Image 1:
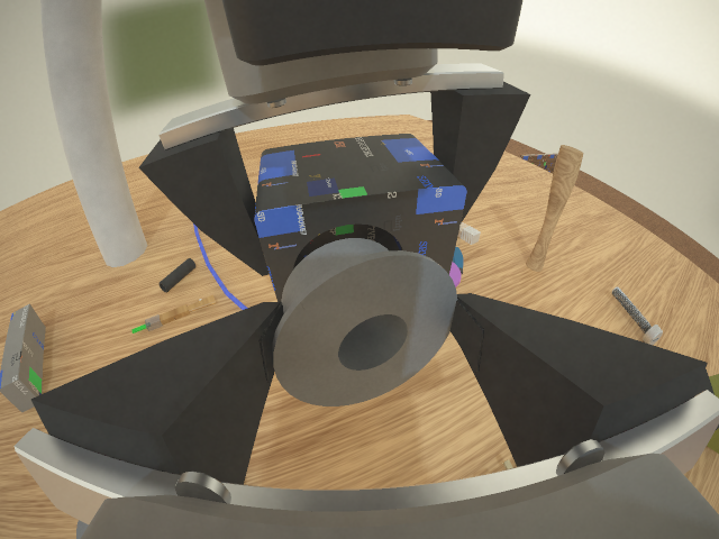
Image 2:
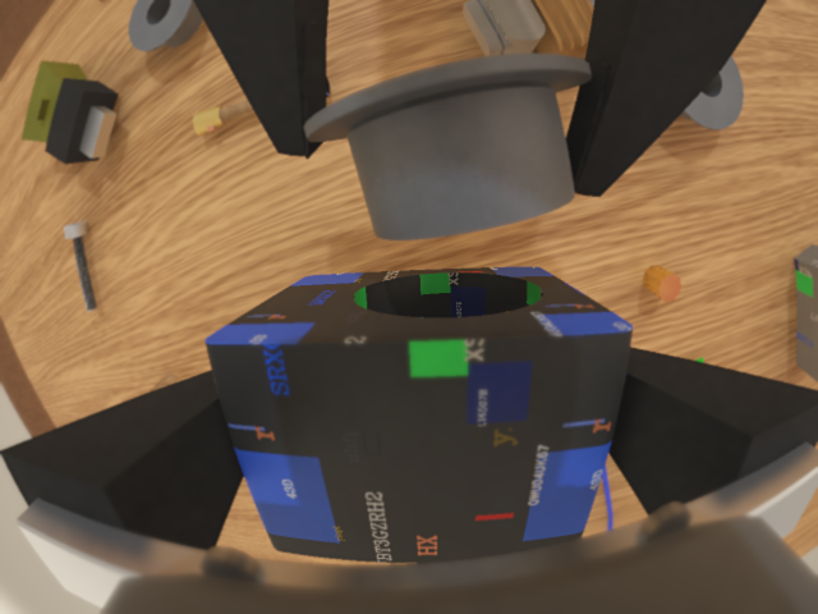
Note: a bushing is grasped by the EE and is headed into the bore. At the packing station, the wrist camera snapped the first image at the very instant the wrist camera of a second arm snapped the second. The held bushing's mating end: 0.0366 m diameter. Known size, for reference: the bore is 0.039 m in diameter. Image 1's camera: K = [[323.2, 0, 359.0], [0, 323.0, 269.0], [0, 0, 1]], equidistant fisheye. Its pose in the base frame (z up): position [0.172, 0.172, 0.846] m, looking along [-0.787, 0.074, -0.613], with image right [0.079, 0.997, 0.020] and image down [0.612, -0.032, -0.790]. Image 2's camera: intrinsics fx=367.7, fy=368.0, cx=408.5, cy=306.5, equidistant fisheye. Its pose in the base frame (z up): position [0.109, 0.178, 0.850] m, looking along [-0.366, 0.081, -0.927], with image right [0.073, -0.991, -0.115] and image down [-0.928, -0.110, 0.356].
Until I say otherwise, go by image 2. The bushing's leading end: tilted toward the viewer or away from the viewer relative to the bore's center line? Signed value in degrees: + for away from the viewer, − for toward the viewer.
9
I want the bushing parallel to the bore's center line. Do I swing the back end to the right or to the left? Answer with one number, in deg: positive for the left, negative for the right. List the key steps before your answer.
Leading end at [473, 207]
20 mm back along its center line: [447, 99]
If it were straight, that would be at [467, 100]
The difference has a component of 20.2 px to the left
At about 5.67 px/mm, that's 20.2 / 5.67 = 3.6 mm
Its back end leans asin(3.6 / 20) = 10° that way, so its leading end points to the right
Answer: -10
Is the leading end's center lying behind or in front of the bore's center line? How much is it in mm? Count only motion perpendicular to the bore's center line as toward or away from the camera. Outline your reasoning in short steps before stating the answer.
Image 2: leading end at [473, 207], bore at [448, 289]
Image 1: leading end at [343, 295], bore at [349, 271]
Let g be the gap along the axis, d the offset away from image 2's camera, and s the offset to the right in image 2
s ≈ 5.3 mm
In image 2 it looks 14.6 mm out along the axis: 0.97 g + 0.22 d - 0.01 s = 14.6
In image 1 it looks 6.1 mm out along the axis: 0.7 g + 0.69 d - 0.16 s = 6.1
Solving: g = 16.7 mm, d = -6.8 mm
Answer: 6.8 mm in front
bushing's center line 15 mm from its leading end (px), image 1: [364, 328]
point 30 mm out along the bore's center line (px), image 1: [370, 343]
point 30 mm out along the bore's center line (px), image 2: [441, 142]
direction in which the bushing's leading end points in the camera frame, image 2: [0.25, 0.89, 0.38]
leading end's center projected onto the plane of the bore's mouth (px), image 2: [475, 297]
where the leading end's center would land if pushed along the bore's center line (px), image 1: [334, 257]
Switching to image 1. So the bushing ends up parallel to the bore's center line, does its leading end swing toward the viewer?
yes
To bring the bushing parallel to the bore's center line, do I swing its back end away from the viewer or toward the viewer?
away
